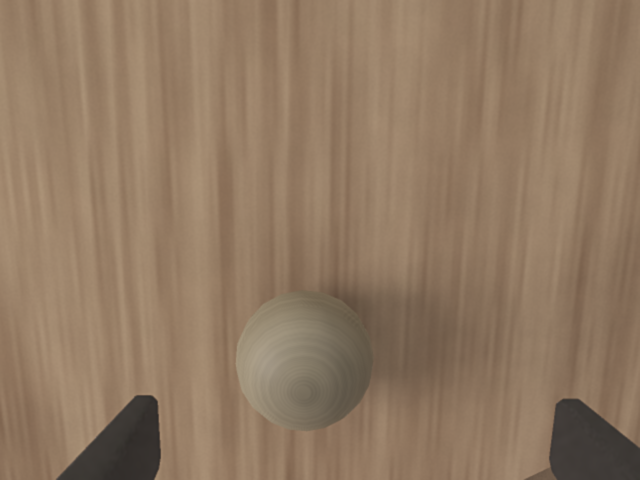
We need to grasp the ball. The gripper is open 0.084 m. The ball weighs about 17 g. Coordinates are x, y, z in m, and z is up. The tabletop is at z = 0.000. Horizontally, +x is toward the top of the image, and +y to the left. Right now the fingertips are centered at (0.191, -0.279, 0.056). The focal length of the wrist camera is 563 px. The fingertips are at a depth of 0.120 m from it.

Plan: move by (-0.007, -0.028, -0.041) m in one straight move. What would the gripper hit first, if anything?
The ball
